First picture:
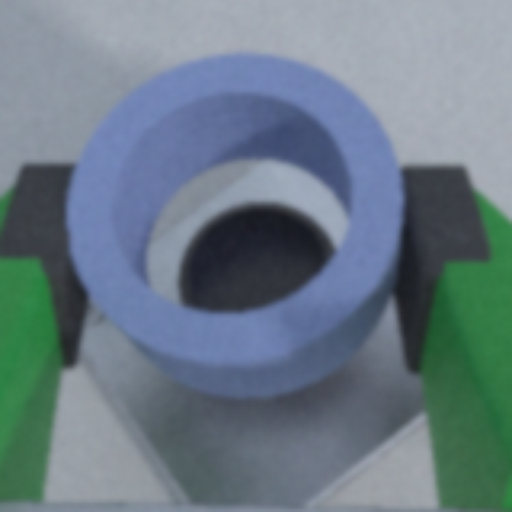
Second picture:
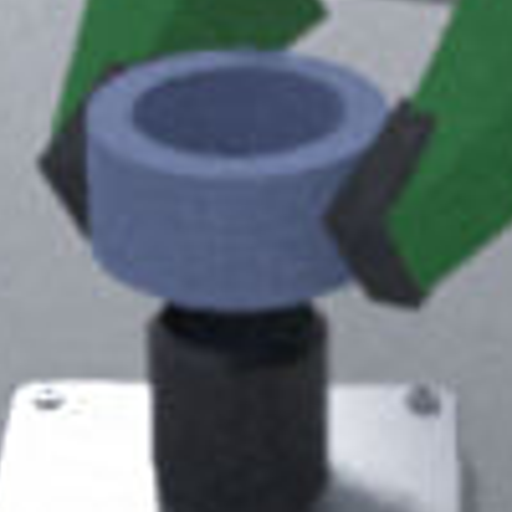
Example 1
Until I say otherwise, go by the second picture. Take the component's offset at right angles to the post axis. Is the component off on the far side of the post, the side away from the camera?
Yes
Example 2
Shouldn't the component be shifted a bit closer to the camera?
Yes
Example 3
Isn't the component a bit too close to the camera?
No
